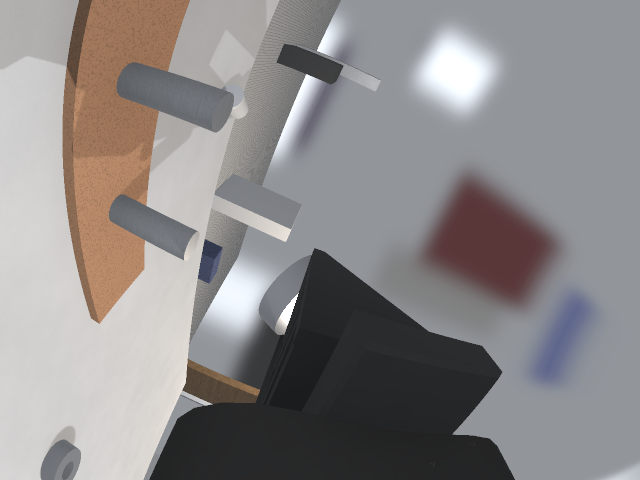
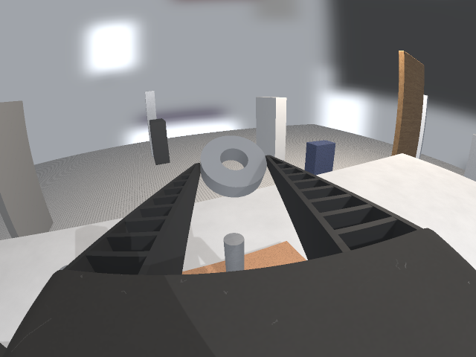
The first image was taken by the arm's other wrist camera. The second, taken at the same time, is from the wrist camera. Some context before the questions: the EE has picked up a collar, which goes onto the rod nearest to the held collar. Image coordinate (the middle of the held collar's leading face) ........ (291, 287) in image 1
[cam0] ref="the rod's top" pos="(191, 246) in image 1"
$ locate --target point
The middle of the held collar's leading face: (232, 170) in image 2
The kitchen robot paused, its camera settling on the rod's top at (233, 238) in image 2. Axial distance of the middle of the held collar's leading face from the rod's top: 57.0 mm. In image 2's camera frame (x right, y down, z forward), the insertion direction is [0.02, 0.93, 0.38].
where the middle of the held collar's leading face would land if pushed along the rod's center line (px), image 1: (196, 244)
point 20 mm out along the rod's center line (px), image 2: (232, 218)
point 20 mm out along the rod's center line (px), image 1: (225, 262)

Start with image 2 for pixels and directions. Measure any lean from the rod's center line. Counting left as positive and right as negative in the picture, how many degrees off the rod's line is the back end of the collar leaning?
-8°

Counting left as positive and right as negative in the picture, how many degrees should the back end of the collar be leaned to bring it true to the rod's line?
8°
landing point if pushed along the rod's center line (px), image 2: (234, 234)

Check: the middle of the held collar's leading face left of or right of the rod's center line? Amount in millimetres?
right, 0.7 mm

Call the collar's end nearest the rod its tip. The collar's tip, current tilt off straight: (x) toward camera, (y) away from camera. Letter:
y

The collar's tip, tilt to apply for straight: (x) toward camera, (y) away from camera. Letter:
x

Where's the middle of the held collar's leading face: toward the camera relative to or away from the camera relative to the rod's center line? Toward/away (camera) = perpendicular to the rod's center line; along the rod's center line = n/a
away

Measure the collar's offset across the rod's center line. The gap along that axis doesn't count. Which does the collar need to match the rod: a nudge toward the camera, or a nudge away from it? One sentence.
It needs a nudge toward the camera.
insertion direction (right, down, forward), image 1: [-0.91, -0.41, -0.11]
